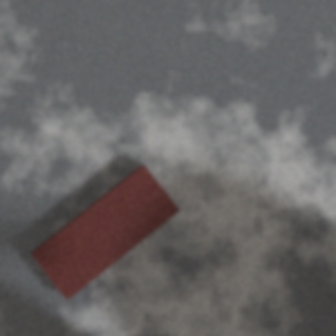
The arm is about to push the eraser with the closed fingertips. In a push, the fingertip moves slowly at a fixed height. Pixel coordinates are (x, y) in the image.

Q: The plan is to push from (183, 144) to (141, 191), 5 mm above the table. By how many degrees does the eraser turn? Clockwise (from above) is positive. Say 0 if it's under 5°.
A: 0
